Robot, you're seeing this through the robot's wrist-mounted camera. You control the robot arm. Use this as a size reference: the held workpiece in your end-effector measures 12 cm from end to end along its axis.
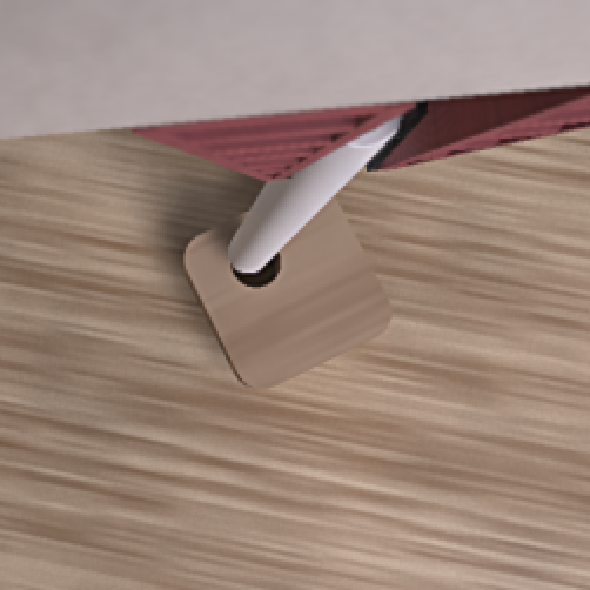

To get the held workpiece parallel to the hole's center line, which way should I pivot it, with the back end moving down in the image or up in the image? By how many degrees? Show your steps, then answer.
Tip at (248, 252)
50 mm back along its center line: (276, 215)
If it were straight, that would be at (267, 216)
The difference has a component of 0.6 px up in the image
At about 4.95 px/mm, that's 0.6 / 4.95 = 0.1 mm
Its back end leans asin(0.1 / 50) = 0° that way
Answer: 0 degrees
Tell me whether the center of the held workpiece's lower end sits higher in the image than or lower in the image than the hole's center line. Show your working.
Tip at (248, 252), hole at (255, 262)
Gap along the axis ≈ 4.0 mm
Pushed straight in, it lands at (246, 255)
Its miss has a component of 7.4 px up in the image
Scale that way ≈ 3.82 px/mm
Offset = 7.4 / 3.82 = 1.9 mm
Answer: Higher
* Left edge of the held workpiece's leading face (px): (227, 252)
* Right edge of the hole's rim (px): (281, 262)
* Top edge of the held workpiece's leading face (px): (247, 232)
